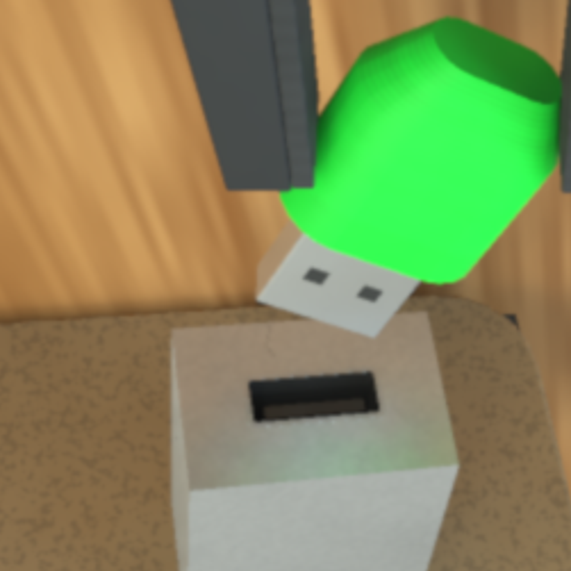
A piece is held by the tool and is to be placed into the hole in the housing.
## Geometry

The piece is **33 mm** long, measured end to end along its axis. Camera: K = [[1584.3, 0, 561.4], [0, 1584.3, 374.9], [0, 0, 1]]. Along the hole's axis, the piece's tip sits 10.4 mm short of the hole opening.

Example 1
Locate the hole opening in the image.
(314, 396)

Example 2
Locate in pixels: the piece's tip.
(316, 302)

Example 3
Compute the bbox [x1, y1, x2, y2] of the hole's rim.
[247, 370, 381, 423]

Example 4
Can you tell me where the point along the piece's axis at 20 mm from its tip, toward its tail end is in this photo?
(418, 166)

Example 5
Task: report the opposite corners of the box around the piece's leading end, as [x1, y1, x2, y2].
[254, 264, 374, 339]

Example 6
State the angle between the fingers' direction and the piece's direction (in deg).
30

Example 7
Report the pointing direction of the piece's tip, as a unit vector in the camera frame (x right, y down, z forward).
[-0.53, 0.54, 0.65]

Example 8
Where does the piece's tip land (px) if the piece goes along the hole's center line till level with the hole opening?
(308, 362)

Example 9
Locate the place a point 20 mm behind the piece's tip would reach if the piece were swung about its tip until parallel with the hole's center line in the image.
(334, 164)

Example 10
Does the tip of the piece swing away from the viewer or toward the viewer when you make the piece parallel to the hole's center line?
away

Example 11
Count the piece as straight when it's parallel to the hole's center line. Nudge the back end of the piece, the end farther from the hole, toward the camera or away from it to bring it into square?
Toward the camera

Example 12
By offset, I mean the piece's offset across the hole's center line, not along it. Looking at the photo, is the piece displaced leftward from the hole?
Yes

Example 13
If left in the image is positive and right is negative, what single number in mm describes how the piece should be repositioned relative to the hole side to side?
-1 mm

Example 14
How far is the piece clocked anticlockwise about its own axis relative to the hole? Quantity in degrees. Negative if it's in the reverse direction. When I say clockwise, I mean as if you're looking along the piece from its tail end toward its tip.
-10

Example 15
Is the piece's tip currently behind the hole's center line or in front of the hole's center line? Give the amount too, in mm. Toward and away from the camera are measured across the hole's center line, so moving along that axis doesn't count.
4 mm behind

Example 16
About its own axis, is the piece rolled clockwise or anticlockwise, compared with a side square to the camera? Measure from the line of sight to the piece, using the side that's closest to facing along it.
anticlockwise

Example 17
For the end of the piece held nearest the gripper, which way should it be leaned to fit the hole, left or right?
left

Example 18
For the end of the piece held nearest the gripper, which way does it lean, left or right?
right

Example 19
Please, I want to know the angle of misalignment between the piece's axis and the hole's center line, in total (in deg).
22
